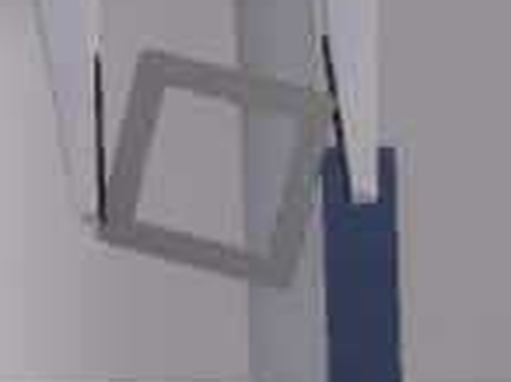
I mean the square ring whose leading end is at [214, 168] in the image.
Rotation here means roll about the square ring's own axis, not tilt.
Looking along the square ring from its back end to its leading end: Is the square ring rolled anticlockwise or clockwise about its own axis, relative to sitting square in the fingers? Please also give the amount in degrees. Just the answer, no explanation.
anticlockwise, 19°
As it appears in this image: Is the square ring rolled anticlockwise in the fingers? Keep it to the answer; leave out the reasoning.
no
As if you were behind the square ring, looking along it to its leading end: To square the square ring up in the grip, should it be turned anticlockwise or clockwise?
clockwise
